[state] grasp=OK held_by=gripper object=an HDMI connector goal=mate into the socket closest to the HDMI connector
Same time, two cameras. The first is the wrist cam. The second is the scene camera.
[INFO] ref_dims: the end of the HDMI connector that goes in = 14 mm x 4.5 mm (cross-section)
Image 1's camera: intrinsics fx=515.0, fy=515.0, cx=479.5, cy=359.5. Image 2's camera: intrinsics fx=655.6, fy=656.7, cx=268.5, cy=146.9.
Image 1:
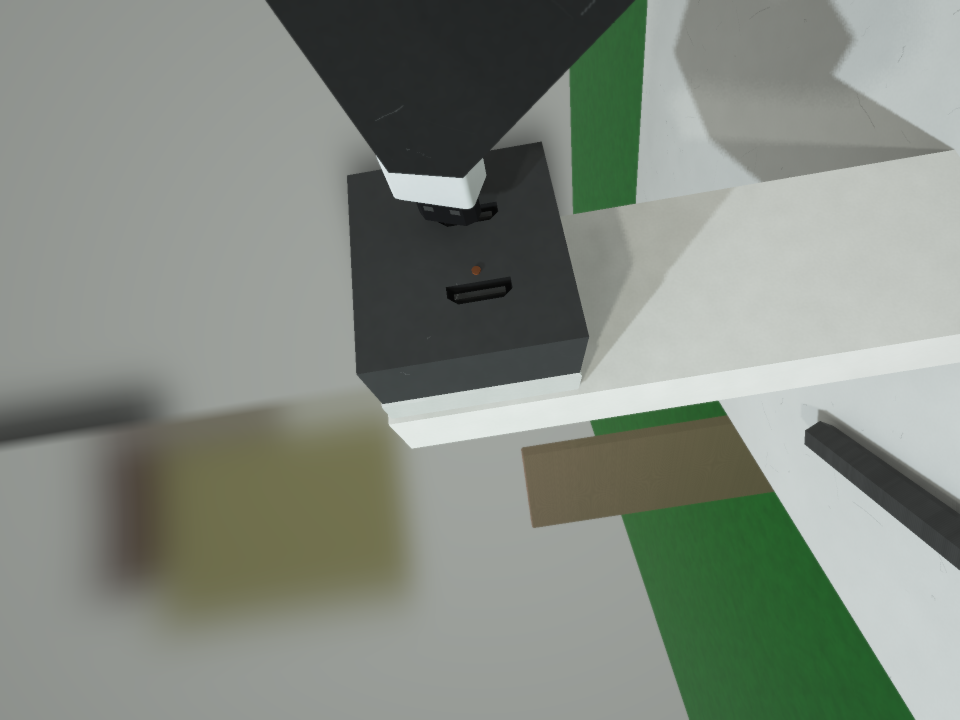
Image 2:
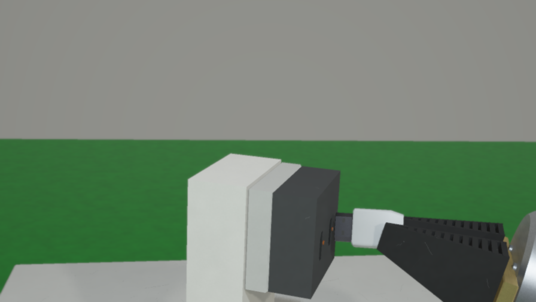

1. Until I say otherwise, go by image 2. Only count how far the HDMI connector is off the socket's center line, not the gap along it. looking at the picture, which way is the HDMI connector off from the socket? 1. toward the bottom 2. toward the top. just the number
2

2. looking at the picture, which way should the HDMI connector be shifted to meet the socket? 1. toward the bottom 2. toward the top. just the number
1

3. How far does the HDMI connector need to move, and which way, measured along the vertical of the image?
3 mm toward the bottom

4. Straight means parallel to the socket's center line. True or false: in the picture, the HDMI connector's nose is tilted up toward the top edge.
False

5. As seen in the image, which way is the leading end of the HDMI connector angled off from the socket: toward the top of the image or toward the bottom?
bottom

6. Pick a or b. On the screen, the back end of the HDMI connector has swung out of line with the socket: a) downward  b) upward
b

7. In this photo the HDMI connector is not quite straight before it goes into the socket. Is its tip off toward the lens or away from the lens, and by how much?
Toward the lens, 2°

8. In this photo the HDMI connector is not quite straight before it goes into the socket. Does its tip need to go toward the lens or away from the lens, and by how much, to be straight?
Away from the lens, 2°

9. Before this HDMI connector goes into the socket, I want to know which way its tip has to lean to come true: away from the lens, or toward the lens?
Away from the lens

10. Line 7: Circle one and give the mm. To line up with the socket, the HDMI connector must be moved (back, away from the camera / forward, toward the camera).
Back, away from the camera, 3 mm
